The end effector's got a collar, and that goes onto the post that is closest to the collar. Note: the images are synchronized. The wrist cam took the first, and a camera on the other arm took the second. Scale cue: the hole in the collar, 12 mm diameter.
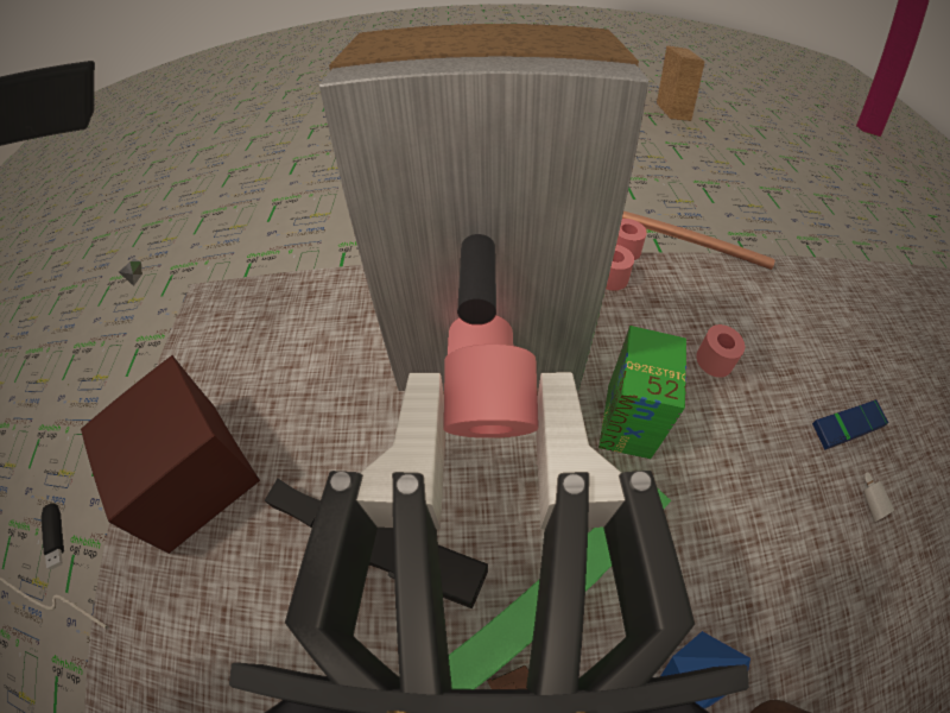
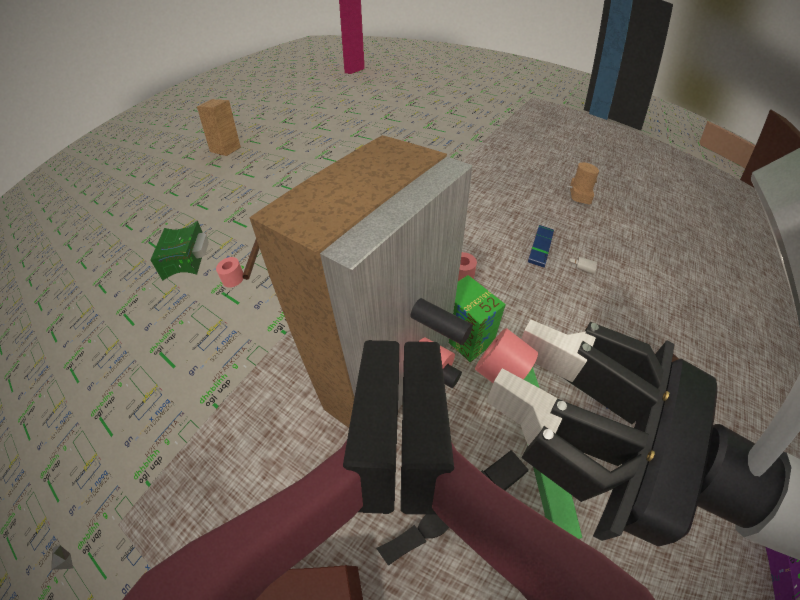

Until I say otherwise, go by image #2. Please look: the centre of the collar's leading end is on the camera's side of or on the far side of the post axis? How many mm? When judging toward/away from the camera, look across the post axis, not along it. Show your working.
Image #2: leading end at [490, 348], post at [467, 334]
Image #1: leading end at [490, 360], post at [476, 312]
Let g be the gap along the axis, d the offset away from image #2's camera, and s the offset downward in image #2
s ≈ 0.6 mm
In image #2 it looks 13.4 mm out along the axis: 0.98 g + 0.2 d = 13.4
In image #1 it looks 4.0 mm across the axis (right is positive): 0.61 d - 0.8 s = 4.0
Solving: g = 12.2 mm, d = 7.3 mm
=> far side, 7.3 mm
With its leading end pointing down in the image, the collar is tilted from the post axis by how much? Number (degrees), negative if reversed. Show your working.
Leading end at [490, 348]
10 mm back along its center line: [506, 360]
If it were straight, that would be at [508, 358]
The difference has a component of 3.3 px down in the image
At about 2.06 px/mm, that's 3.3 / 2.06 = 1.6 mm
Its tail end leans asin(1.6 / 10) = 9° that way, so its leading end points up in the image
=> -9
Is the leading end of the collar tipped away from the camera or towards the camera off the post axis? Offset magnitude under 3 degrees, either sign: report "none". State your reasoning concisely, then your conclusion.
If it were straight, the collar would be seen about 83° from end-on
It's seen about 97° from end-on
Its tail end leans 97 - 83 = 14° away from the camera, so its leading end points towards the camera
=> towards
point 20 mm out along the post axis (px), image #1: [475, 369]
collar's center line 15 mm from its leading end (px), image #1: [490, 412]
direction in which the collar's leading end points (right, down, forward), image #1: [0.00, -0.94, 0.34]
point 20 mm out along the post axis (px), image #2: [503, 354]
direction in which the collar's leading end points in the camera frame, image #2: [-0.79, -0.60, 0.15]
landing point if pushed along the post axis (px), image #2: [469, 337]
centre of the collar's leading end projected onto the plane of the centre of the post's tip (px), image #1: [490, 327]
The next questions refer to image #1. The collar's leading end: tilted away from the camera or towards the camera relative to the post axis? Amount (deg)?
towards, 17 degrees
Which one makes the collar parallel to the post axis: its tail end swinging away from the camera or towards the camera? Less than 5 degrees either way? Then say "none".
towards
